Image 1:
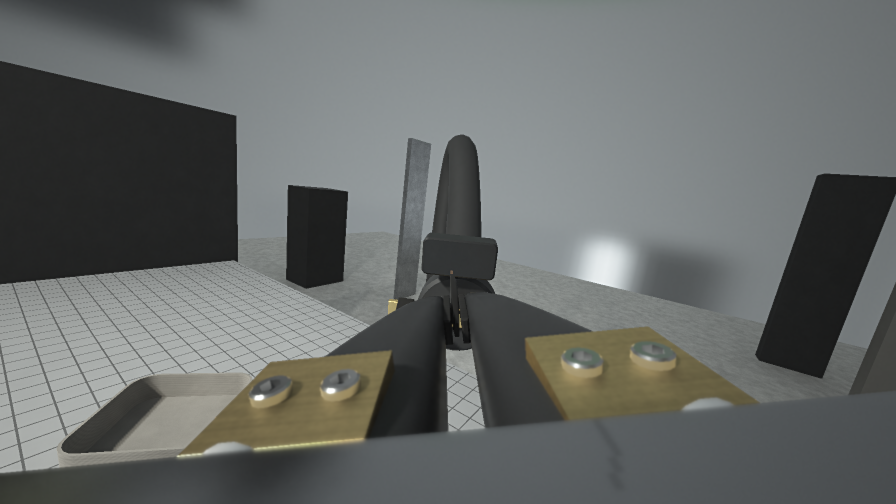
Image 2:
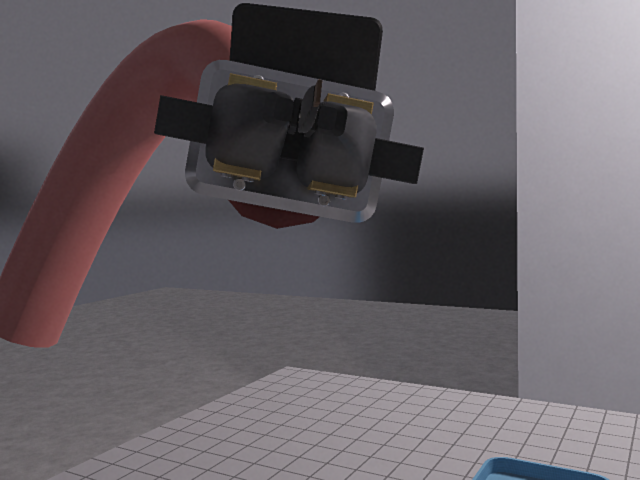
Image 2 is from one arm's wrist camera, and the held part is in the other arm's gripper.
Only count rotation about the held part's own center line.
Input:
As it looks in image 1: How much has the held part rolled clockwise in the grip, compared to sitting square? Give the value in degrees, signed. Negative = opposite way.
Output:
5
